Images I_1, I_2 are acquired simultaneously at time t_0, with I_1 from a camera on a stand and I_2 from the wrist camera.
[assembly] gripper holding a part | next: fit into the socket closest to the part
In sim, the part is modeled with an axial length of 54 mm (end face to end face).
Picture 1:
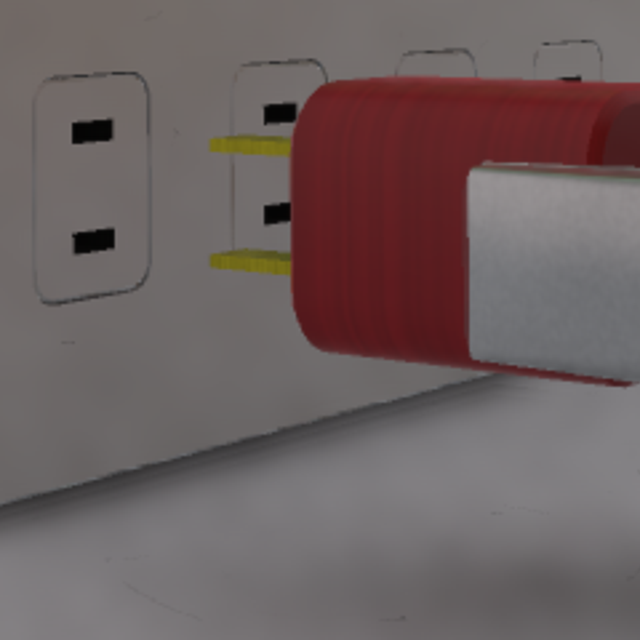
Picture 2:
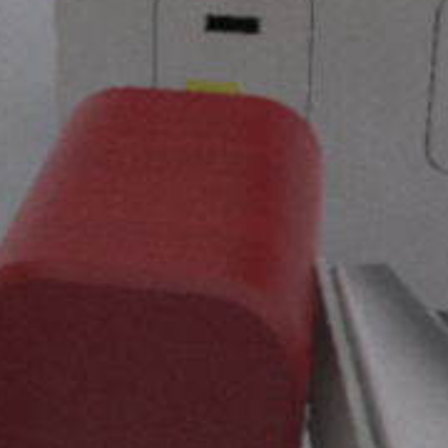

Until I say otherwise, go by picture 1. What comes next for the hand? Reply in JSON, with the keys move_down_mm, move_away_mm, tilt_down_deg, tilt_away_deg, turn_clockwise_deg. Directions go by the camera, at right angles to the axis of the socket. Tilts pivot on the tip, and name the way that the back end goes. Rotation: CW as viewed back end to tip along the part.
{"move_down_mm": -0.5, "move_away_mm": 0.1, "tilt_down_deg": 0, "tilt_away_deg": 0, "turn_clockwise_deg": 0}
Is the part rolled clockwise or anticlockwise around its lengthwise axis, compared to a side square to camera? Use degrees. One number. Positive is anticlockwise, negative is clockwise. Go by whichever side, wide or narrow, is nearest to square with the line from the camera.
8
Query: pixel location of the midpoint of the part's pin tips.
[224, 200]
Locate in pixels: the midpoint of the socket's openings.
[93, 186]
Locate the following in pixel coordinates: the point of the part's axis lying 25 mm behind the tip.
[413, 214]
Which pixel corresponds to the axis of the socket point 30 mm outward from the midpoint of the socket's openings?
[301, 201]
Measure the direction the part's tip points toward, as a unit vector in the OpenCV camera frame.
[-0.78, 0.01, 0.62]
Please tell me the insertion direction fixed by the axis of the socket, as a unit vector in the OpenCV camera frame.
[-0.78, 0.01, 0.62]
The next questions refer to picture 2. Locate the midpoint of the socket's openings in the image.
[231, 69]
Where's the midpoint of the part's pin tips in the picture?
[212, 135]
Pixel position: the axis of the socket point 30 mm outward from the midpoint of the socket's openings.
[201, 172]
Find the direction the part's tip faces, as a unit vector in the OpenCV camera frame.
[0.17, -0.32, 0.93]
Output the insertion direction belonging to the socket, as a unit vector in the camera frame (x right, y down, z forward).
[0.17, -0.32, 0.93]
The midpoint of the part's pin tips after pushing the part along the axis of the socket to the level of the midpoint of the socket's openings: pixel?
[230, 72]
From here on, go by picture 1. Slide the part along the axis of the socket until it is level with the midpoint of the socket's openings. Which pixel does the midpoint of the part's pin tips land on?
[92, 190]
